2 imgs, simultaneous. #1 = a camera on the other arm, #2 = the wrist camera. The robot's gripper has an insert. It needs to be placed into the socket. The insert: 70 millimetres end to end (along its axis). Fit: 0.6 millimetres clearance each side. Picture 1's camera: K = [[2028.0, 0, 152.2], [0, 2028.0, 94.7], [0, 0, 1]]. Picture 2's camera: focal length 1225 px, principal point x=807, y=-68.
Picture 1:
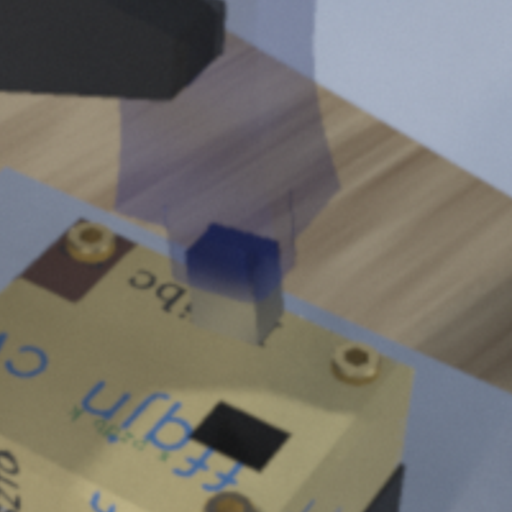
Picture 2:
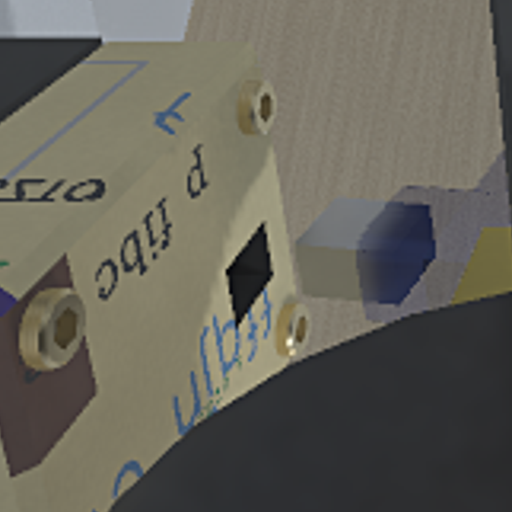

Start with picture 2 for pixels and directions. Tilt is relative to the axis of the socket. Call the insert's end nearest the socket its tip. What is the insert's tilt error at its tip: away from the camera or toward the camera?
The tip is off by 7° away from the camera.
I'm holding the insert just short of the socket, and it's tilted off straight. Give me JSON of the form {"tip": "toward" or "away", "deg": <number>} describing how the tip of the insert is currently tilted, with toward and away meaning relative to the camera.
{"tip": "away", "deg": 7}
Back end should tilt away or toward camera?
away
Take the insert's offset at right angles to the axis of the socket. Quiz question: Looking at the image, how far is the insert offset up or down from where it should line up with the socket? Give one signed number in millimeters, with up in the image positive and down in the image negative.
+3.0 mm
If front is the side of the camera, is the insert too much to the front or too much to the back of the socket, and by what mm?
Too much to the front, 7.9 mm.
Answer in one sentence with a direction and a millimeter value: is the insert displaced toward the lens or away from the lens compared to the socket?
It is displaced 7.9 mm toward the lens.
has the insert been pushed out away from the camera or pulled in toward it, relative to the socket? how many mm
pulled in toward the camera, 7.9 mm
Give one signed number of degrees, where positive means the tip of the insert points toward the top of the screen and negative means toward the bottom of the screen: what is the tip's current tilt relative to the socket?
5
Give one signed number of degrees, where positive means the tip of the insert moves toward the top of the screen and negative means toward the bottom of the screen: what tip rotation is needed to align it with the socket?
-5
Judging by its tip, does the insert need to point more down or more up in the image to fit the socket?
down
